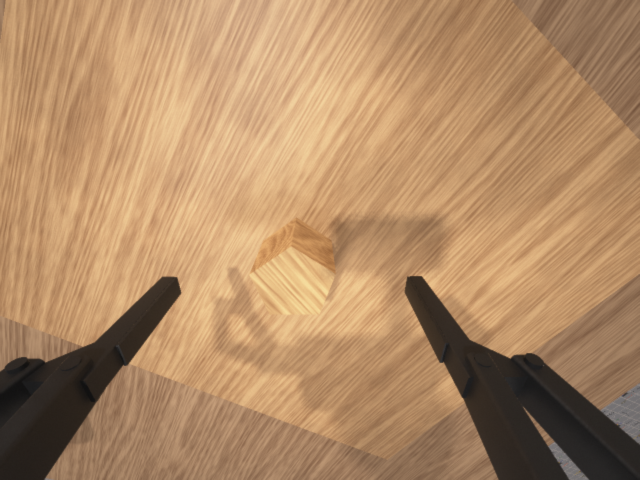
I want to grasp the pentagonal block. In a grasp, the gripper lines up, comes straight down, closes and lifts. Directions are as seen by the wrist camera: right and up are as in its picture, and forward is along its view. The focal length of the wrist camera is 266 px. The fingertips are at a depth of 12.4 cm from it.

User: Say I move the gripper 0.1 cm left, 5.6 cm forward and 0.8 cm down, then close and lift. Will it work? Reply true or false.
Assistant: true
